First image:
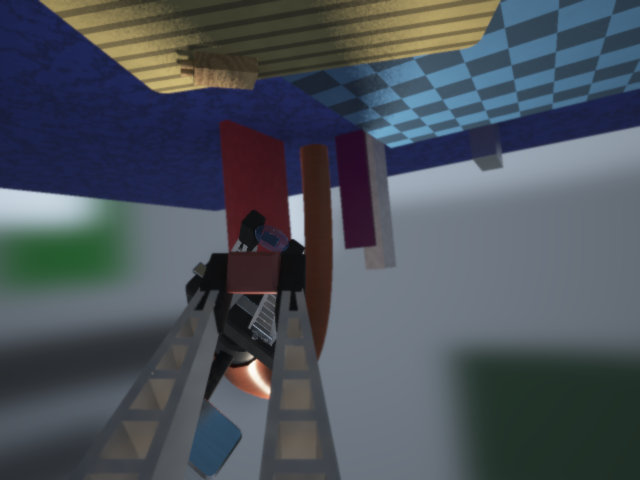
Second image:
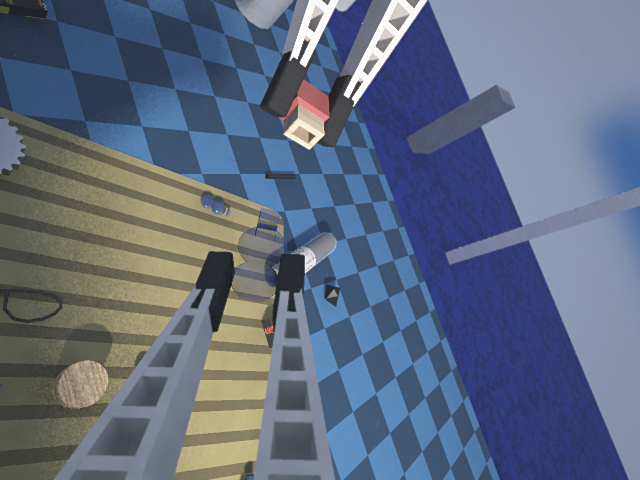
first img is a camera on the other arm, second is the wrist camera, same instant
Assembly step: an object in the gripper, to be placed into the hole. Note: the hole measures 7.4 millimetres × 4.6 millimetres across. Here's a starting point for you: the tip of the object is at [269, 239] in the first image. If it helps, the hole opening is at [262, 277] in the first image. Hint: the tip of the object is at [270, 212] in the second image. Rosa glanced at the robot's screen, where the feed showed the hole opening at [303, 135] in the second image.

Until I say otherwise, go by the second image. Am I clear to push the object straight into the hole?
No. Tilt the object's back end 8° right and 9° to the near side, pivoting on its tip. Roll it 29° clockwise, as seen from its back end. Move the object 10.5 mm right and 15.1 mm to the near side. Then slide it straight in.
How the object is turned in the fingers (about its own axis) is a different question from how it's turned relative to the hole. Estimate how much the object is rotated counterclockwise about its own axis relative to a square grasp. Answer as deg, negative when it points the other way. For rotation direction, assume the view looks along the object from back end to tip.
-7
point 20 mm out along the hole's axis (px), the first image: [268, 281]
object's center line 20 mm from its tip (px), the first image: [273, 238]
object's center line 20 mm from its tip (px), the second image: [258, 264]
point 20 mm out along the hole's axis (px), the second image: [303, 175]
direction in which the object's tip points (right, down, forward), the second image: [0.14, -0.88, 0.45]
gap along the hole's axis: 24.1 mm
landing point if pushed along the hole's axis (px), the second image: [274, 164]
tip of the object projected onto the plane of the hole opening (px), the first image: [262, 227]
